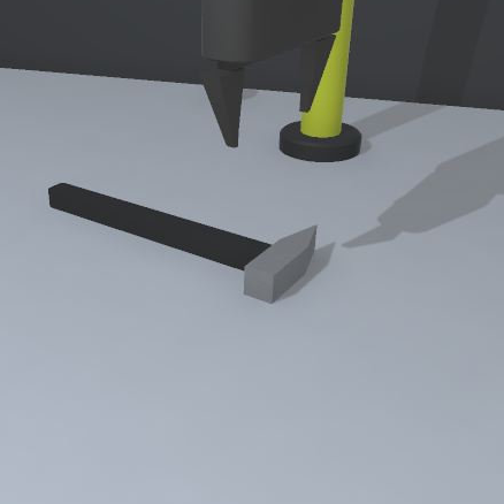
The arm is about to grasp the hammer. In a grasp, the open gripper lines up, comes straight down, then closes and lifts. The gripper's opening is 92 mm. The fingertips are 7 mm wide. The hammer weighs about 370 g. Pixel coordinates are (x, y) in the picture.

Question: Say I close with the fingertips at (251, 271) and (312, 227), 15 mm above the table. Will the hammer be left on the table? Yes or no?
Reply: Yes
